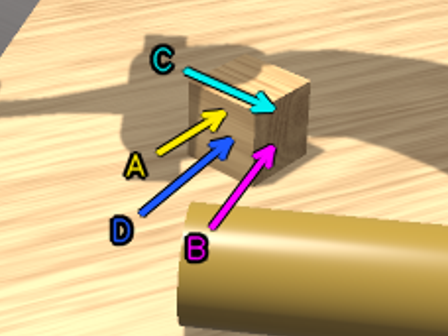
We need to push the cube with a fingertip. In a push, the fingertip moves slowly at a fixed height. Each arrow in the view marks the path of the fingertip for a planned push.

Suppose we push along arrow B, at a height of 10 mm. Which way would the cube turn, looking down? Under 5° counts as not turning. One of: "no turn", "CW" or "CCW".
CCW

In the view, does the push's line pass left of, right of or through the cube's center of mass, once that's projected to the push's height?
Right of it

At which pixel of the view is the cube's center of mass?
(248, 118)

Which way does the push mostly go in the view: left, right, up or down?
up

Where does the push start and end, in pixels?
From (212, 226) to (271, 148)
